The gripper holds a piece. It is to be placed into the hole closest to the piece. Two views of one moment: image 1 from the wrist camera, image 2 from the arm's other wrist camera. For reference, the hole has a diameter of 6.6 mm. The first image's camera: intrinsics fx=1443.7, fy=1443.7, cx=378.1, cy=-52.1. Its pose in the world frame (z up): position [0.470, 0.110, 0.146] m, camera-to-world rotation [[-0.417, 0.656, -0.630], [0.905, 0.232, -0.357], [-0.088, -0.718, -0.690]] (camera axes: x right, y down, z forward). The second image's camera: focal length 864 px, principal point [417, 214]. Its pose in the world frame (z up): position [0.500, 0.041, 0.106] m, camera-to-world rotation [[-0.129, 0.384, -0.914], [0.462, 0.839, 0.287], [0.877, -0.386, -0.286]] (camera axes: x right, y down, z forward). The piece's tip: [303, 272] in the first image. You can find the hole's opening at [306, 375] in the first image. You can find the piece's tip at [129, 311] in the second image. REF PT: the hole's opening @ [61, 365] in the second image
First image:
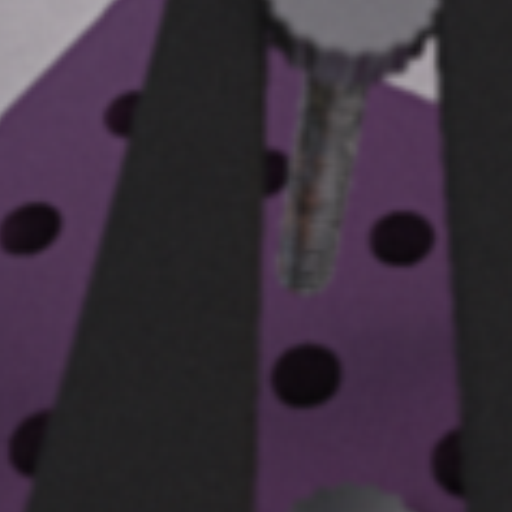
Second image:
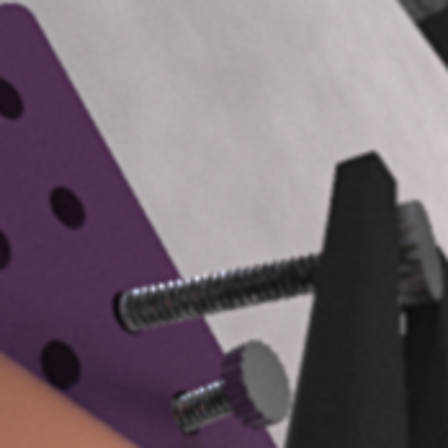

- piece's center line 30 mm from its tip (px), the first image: [339, 61]
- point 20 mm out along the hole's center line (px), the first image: [275, 246]
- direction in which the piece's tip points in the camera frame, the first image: [-0.12, 0.67, 0.73]
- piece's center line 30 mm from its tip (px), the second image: [359, 264]
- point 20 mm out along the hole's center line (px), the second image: [192, 306]
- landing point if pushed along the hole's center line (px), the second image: [73, 336]
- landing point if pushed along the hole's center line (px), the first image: [316, 328]
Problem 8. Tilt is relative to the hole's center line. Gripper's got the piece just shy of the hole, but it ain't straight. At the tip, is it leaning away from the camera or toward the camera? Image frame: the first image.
Away
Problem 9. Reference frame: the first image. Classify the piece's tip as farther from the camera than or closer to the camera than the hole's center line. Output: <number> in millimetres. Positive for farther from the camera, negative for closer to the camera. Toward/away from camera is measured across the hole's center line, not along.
+4
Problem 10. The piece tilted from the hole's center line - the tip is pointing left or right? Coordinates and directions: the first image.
left
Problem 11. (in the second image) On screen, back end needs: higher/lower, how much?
Higher, 12°
